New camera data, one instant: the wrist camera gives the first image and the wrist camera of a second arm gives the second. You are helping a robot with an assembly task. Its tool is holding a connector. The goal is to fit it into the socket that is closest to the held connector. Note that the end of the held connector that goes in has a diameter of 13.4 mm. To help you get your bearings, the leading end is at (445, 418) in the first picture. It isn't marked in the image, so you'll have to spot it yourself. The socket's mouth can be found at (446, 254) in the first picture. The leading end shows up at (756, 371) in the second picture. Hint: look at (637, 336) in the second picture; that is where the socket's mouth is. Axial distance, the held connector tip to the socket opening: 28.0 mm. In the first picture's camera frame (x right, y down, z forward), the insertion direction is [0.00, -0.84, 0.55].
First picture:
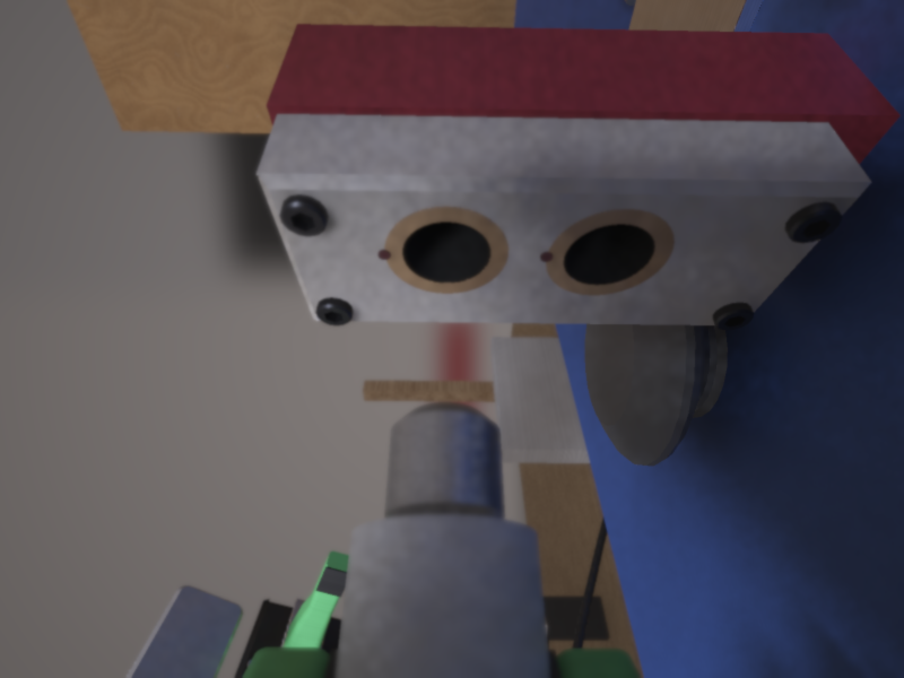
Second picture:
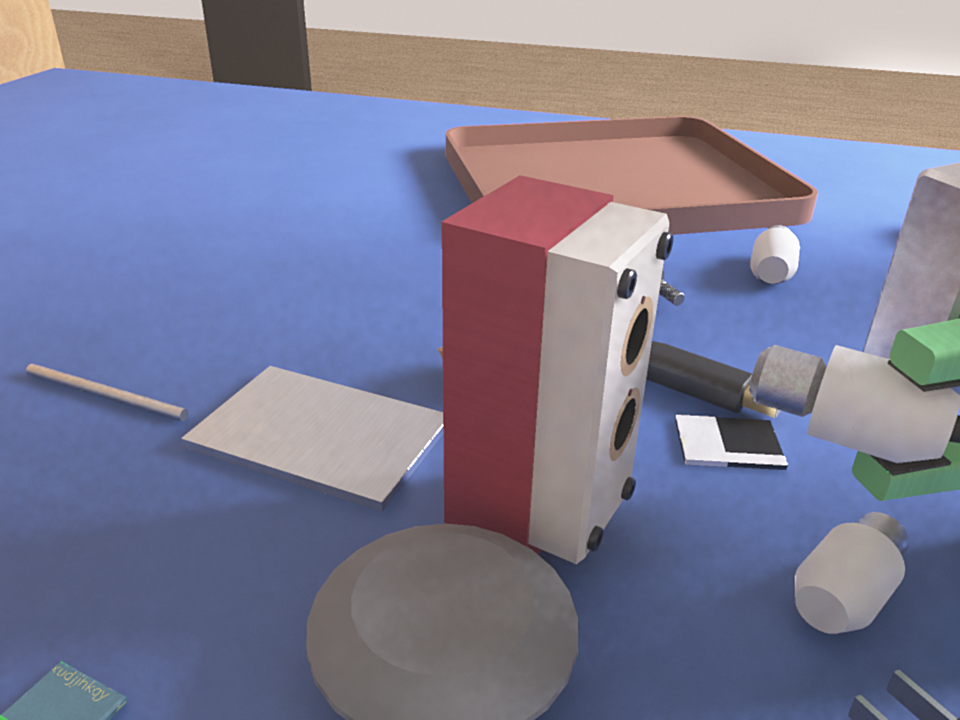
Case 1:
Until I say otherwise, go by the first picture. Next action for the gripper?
It's lined up and straight, so slide it straight in.
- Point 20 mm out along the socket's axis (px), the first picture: (445, 364)
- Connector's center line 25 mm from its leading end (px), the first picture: (443, 657)
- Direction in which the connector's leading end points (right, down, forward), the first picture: [0.00, -0.84, 0.55]
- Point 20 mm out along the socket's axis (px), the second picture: (720, 360)
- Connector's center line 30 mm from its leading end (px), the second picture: (902, 413)
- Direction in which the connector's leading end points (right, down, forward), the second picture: [-0.86, -0.28, 0.42]
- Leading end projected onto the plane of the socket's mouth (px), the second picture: (637, 337)
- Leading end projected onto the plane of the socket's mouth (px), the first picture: (447, 254)
